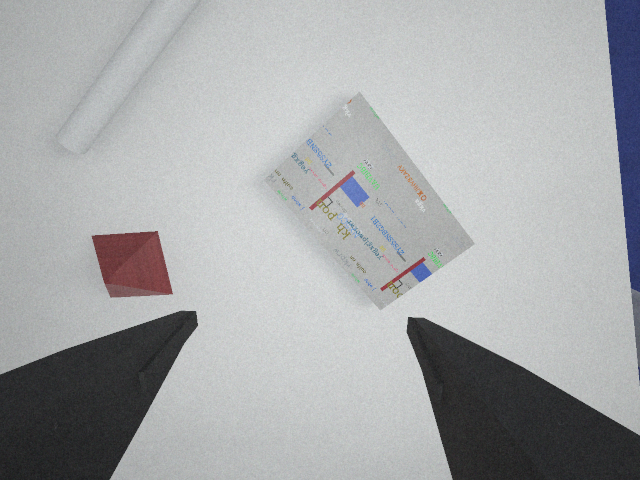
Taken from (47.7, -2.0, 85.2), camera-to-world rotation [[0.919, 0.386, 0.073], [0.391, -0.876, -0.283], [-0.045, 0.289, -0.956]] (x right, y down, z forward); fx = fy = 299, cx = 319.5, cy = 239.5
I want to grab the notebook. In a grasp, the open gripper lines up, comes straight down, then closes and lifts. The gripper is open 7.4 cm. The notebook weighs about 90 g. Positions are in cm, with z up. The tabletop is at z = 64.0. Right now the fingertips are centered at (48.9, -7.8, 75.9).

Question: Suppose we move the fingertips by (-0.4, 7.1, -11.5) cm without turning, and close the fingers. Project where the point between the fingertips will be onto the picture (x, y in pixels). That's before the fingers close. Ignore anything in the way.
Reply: (354, 135)

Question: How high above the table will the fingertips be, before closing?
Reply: 0.5 cm

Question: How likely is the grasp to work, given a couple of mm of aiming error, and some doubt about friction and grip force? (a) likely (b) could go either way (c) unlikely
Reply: c

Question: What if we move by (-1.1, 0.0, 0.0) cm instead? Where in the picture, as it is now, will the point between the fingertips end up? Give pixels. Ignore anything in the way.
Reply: (272, 310)

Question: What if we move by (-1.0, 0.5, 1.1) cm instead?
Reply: (273, 317)
